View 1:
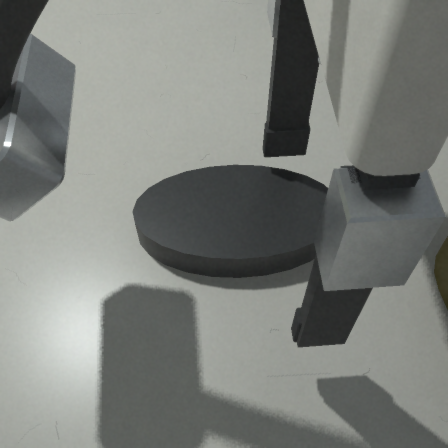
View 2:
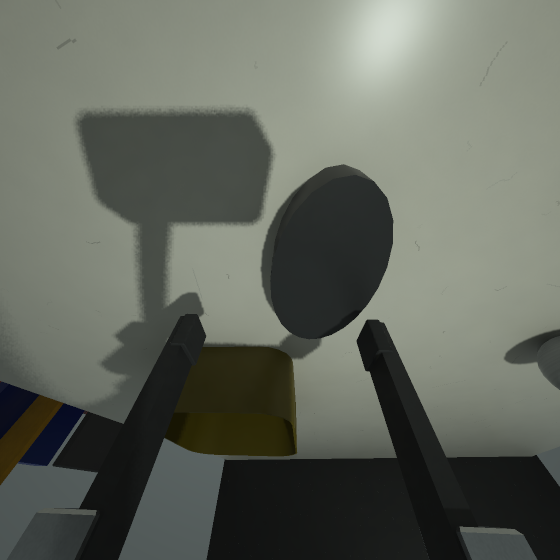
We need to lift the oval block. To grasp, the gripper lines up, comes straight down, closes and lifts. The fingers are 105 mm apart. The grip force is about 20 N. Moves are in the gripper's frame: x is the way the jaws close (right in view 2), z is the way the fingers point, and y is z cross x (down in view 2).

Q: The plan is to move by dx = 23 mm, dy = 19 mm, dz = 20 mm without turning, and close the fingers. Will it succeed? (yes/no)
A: yes

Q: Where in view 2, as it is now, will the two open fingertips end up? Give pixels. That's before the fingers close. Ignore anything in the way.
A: (245, 320) and (376, 324)

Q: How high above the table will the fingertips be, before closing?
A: 13 mm

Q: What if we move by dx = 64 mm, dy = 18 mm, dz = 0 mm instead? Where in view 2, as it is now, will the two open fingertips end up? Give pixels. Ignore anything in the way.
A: (296, 343) and (442, 348)

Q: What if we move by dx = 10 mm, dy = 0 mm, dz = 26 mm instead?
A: (227, 297) and (364, 302)

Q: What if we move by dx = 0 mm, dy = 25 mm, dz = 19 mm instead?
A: (217, 325) and (345, 329)

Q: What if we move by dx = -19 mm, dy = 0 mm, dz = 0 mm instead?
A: (175, 324) and (332, 329)
